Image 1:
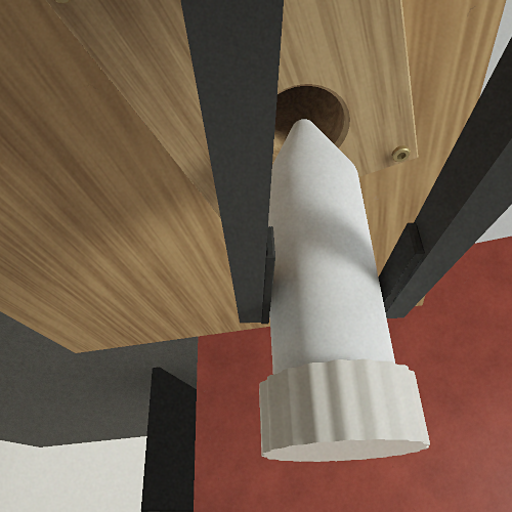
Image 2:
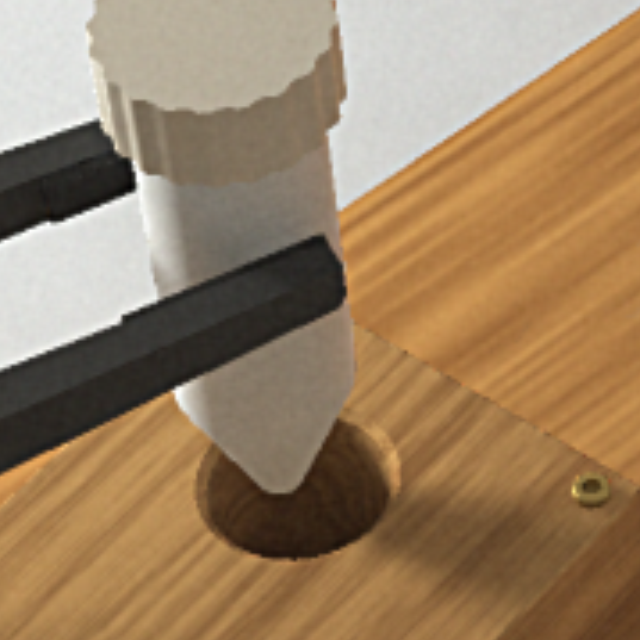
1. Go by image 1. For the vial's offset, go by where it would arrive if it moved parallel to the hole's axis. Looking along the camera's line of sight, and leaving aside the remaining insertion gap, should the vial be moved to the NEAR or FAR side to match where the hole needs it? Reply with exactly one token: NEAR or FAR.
FAR
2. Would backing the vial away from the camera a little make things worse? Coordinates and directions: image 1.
No
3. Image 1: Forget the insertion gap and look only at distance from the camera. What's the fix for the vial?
Move it away from the camera.
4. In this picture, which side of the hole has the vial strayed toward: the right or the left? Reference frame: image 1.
It has strayed toward the right.
